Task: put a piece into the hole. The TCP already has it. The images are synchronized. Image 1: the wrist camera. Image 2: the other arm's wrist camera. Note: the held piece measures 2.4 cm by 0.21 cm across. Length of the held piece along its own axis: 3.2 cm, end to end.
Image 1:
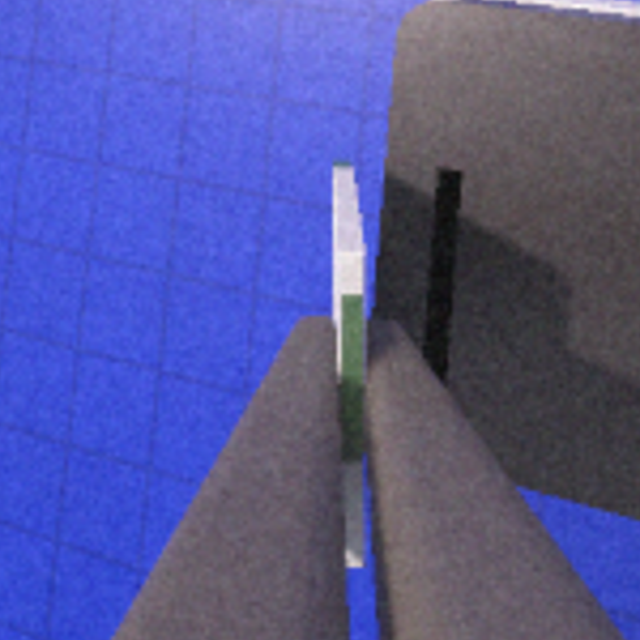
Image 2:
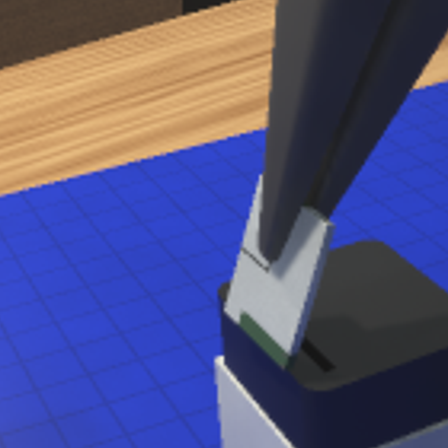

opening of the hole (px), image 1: (440, 286)
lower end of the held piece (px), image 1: (342, 272)
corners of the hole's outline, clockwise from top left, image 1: (437, 167), (462, 171), (443, 410), (418, 403)
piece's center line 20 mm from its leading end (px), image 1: (347, 347)
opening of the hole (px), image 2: (301, 341)
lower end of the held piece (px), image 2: (257, 340)
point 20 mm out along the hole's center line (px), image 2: (298, 259)
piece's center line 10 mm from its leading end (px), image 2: (269, 297)
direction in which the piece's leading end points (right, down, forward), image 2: [-0.21, 0.93, 0.31]
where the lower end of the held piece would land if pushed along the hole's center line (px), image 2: (257, 354)
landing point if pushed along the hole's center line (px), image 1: (351, 264)
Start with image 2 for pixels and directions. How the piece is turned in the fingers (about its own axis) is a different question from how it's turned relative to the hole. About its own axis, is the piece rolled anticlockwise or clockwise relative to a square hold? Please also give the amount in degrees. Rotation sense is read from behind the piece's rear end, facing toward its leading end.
0.5° anticlockwise
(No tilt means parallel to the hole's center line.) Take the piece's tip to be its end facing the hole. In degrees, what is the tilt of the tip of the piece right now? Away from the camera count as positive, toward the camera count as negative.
-6.6°
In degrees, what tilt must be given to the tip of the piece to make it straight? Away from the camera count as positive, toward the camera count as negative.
+6.6°
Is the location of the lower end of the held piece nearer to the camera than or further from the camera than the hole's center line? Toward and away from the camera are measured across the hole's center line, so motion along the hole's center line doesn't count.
nearer
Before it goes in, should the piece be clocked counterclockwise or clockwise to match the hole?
clockwise
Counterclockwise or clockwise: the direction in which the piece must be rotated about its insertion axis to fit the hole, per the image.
clockwise
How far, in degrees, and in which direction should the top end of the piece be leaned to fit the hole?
17.3° to the left
